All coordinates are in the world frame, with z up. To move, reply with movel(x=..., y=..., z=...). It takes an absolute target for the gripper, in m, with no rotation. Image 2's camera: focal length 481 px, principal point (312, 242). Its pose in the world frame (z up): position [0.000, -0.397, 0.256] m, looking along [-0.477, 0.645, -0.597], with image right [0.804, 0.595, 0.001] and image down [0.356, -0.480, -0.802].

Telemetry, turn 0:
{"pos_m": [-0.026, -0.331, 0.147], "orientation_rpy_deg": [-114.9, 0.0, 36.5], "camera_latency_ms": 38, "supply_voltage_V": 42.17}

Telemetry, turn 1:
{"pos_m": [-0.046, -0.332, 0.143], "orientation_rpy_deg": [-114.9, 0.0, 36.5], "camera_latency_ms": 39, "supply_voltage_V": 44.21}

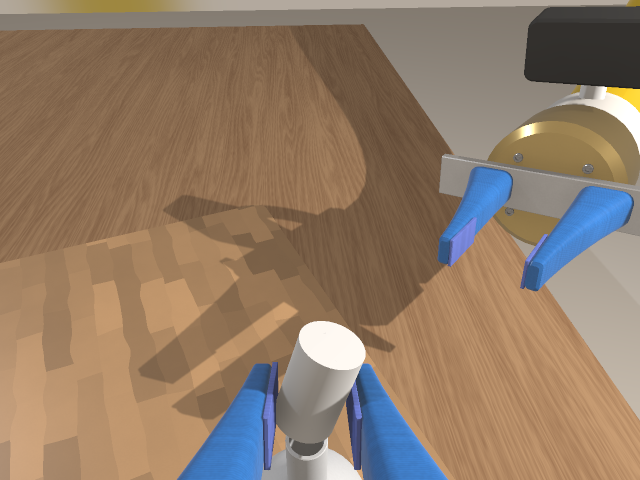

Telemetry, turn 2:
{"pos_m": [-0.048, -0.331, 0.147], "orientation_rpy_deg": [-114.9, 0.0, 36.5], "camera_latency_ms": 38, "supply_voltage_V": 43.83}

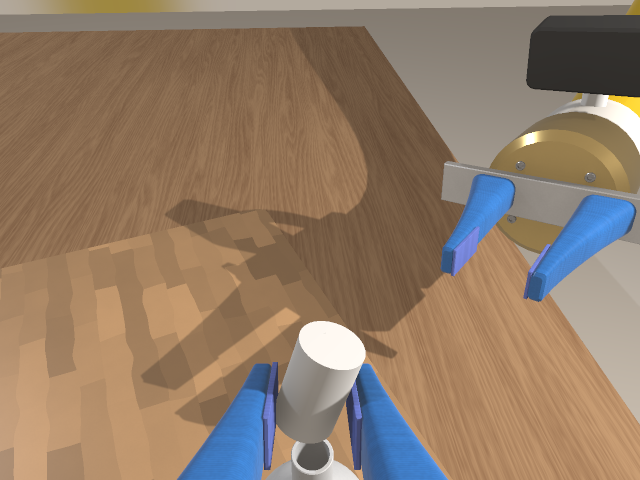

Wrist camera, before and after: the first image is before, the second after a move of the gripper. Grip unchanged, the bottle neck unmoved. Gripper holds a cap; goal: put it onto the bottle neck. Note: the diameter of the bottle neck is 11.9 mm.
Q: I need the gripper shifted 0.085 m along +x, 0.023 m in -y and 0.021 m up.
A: movel(x=0.037, y=-0.354, z=0.168)
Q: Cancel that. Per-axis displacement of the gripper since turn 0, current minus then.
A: [-0.022, 0.000, 0.000]
